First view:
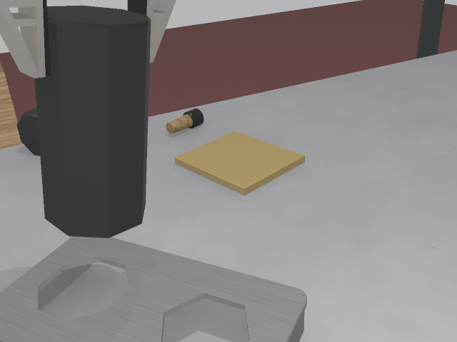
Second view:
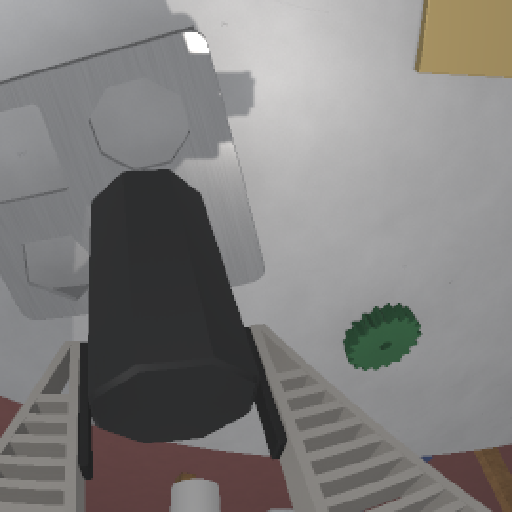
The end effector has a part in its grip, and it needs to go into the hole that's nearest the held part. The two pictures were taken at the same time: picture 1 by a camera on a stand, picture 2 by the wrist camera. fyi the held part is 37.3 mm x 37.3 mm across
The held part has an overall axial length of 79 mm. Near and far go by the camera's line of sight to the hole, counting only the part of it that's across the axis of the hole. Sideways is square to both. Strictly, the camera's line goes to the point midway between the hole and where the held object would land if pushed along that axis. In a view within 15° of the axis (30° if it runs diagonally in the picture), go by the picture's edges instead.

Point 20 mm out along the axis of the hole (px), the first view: [75, 250]
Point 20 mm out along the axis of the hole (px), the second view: [136, 144]
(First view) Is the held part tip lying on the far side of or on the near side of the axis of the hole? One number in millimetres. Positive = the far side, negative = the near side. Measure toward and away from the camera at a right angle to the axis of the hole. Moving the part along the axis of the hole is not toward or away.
-12.4
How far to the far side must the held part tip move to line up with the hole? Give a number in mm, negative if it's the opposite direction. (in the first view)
12.4
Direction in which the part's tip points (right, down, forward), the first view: [-0.10, 0.90, 0.43]
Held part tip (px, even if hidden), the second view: [147, 213]
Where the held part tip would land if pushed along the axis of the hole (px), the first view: [114, 295]
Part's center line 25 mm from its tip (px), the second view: [153, 260]
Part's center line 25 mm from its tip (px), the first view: [96, 157]
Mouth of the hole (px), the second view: [139, 126]
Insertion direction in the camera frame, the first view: [0.05, 0.88, 0.46]
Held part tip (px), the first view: [97, 213]
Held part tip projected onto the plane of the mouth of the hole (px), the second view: [152, 161]
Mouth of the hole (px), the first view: [83, 285]
